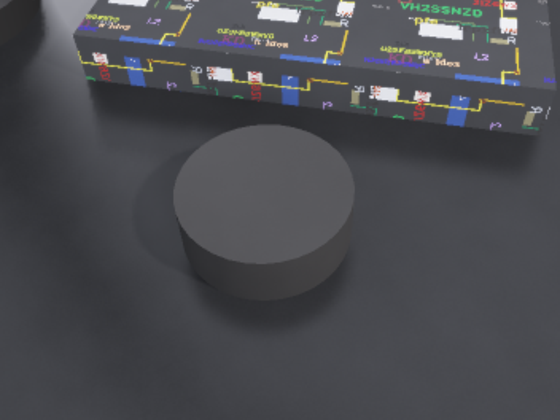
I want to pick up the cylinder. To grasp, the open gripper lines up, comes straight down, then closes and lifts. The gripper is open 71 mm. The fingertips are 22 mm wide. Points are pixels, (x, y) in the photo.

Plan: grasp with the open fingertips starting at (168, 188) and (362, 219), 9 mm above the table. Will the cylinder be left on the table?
No.
